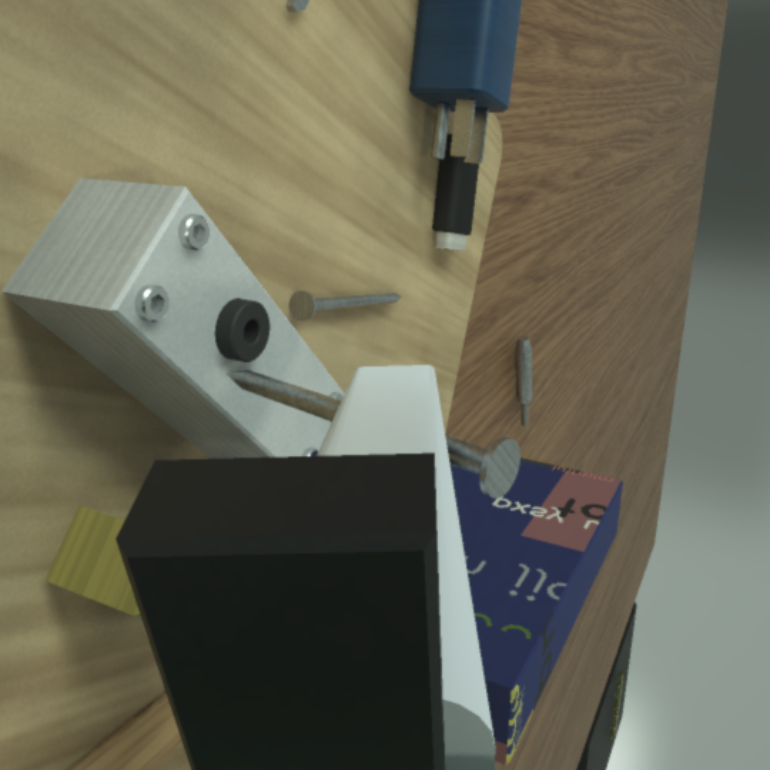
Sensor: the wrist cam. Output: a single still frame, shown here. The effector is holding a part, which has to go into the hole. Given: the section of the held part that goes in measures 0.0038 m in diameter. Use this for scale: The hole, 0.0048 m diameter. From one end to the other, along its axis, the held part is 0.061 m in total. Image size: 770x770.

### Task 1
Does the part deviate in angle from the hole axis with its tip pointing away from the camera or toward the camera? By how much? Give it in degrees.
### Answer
13° away
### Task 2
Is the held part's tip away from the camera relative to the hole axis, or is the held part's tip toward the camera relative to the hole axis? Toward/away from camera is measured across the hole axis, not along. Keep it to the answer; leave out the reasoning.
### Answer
Toward
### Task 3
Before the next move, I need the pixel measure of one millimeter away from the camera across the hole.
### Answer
3.2
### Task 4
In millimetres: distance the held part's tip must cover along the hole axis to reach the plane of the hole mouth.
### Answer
1.9 mm
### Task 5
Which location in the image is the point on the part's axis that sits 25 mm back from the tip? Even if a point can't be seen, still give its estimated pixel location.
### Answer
[320, 405]
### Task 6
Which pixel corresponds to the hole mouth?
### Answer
[252, 332]
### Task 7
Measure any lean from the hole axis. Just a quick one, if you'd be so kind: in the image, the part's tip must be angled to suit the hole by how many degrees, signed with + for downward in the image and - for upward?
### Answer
+4°
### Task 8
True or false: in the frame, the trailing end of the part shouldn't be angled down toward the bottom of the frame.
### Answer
True
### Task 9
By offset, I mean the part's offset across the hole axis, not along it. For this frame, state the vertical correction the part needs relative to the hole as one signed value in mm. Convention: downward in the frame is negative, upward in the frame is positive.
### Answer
+8.6 mm
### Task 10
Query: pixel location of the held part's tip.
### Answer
[227, 373]
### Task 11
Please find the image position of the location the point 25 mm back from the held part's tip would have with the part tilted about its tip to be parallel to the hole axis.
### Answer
[343, 397]
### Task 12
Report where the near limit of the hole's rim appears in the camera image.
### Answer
[244, 330]
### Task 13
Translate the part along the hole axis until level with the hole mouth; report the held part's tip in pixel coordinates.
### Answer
[219, 371]
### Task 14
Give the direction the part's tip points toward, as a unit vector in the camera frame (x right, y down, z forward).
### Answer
[-0.77, -0.21, 0.61]
